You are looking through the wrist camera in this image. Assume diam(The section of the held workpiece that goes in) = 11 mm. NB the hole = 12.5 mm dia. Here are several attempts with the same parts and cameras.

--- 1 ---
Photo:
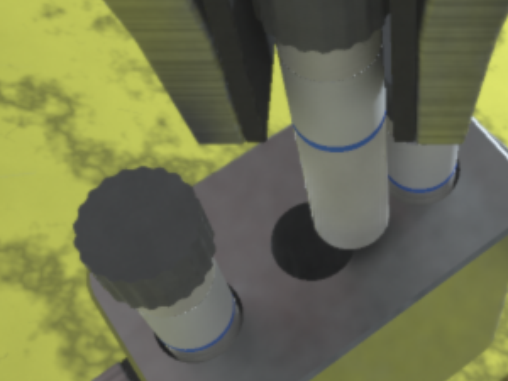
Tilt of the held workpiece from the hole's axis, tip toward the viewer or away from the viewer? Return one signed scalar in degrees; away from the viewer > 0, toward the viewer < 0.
-1

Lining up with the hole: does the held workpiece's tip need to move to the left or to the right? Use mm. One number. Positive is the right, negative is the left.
-5.9

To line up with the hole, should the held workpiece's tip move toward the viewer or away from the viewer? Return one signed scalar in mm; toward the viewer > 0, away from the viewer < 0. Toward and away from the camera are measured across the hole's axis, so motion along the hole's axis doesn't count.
1.4
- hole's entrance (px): [313, 240]
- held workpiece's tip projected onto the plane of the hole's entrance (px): [352, 223]

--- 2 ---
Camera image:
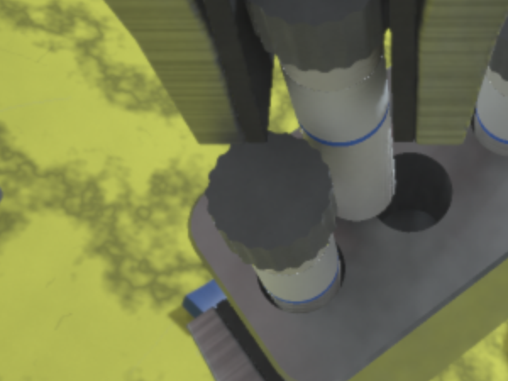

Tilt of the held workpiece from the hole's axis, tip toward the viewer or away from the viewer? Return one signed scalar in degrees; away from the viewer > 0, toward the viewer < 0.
0

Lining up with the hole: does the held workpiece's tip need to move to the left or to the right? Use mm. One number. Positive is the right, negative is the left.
7.6

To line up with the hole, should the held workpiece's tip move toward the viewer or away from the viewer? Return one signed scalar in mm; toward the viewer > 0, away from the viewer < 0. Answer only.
1.1
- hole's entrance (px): [410, 191]
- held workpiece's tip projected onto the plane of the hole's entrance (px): [357, 188]

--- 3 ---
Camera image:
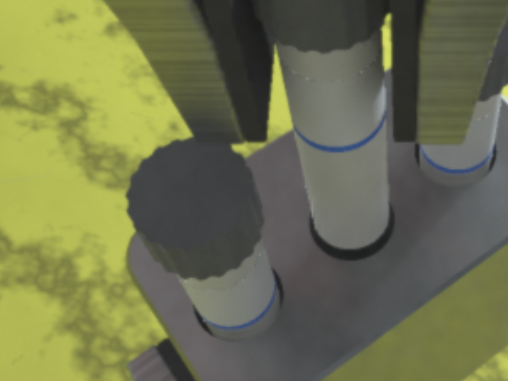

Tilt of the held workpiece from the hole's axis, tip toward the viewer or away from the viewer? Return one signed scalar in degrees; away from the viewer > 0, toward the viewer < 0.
0

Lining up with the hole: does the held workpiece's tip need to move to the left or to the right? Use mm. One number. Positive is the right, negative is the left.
0.0

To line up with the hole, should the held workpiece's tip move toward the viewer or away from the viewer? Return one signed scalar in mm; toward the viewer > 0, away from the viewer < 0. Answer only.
0.0
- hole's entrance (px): [351, 220]
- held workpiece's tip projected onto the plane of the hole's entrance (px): [351, 220]
